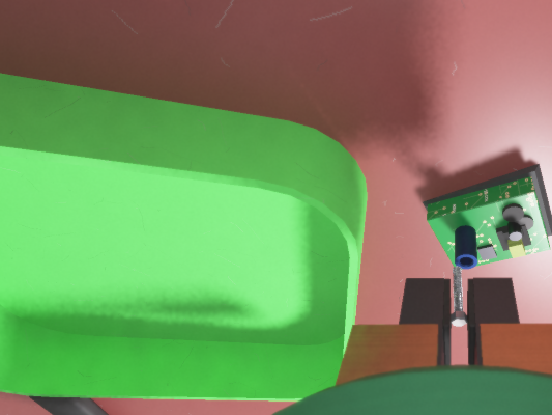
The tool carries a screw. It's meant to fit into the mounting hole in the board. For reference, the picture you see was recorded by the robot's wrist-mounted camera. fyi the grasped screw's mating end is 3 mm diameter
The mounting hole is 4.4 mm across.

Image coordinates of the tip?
(456, 268)
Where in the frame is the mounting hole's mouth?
(466, 262)
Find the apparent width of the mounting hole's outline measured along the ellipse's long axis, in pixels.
13
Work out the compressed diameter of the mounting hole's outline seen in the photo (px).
8
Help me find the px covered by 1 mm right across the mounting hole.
2.9
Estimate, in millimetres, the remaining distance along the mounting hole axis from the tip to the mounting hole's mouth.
1.6 mm
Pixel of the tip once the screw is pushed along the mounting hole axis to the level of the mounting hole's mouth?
(456, 264)
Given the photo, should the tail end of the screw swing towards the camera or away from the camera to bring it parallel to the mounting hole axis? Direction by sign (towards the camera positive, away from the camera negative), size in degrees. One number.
1
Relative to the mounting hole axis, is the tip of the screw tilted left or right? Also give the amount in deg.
2° left
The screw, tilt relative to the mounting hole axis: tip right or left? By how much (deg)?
2° left
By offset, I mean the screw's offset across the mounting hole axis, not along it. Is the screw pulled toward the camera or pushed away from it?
pushed
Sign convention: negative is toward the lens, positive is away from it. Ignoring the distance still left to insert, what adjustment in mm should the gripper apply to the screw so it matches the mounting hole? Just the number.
-1.2
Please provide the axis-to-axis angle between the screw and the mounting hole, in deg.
2
